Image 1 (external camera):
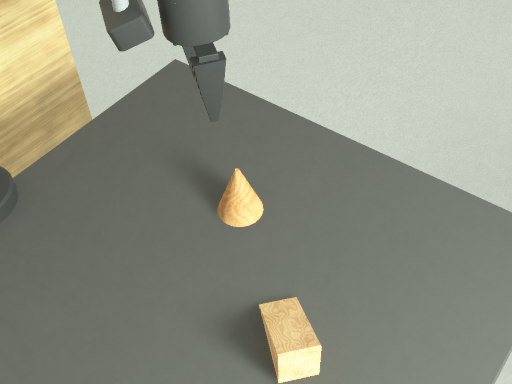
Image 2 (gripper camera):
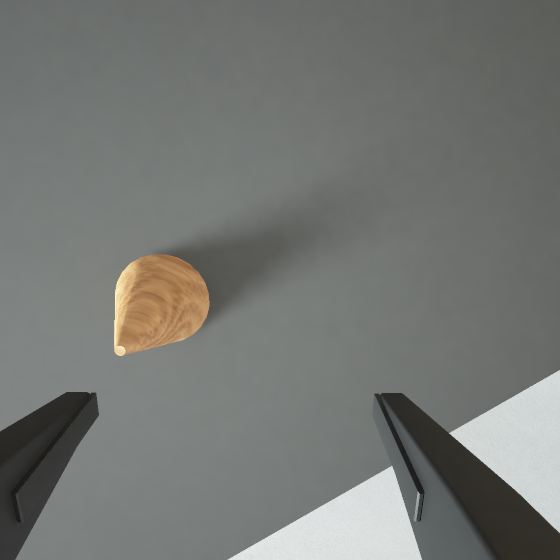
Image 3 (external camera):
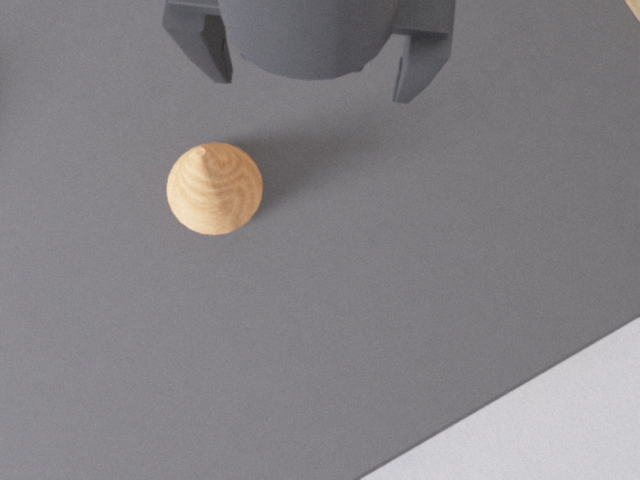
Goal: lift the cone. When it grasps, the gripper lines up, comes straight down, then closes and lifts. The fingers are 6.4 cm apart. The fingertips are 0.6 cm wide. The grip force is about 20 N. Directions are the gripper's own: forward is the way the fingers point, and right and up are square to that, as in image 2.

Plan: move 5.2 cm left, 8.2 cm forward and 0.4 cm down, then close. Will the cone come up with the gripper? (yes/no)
no
